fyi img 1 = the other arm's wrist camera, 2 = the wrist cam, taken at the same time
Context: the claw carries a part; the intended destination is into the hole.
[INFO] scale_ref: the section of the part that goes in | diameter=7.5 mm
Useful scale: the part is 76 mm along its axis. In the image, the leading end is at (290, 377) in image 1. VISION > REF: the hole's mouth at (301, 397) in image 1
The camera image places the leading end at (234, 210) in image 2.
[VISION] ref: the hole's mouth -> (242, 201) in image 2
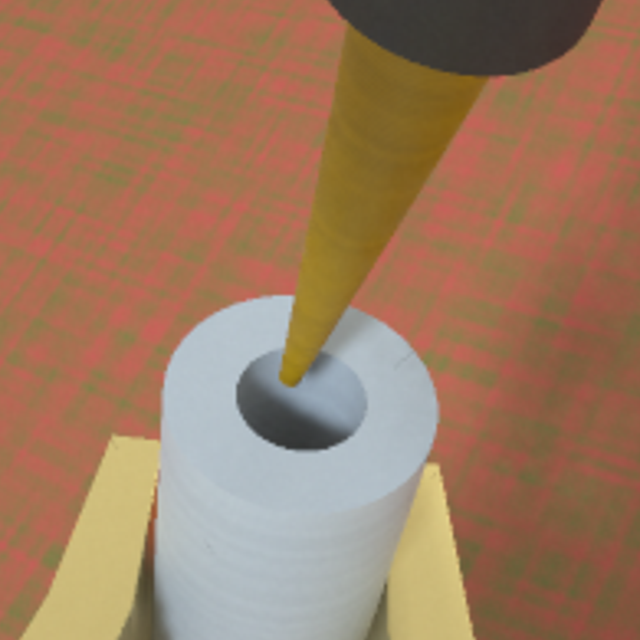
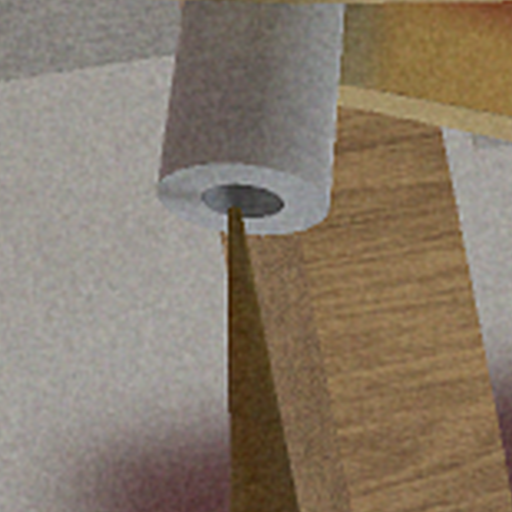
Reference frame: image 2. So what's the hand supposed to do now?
Swing the part's back end 10° left and 9° away from the camera, pivoting on its leading end. Shift the part 1 mm right and 1 mm toward the camera. Then push it straight in.
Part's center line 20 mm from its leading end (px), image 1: (352, 220)
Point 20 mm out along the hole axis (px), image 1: (342, 178)
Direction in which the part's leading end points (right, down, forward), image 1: [-0.17, 0.65, 0.74]
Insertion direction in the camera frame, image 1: [-0.11, 0.81, 0.58]
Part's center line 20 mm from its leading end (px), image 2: (251, 383)
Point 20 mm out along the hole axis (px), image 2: (223, 385)
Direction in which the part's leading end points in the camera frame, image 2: [-0.12, -0.85, 0.51]
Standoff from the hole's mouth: 1 mm
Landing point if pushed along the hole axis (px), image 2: (235, 205)
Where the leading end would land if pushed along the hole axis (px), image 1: (289, 382)
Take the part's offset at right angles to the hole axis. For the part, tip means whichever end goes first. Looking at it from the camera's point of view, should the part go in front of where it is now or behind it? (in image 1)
front
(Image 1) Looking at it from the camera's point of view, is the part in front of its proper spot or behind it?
behind
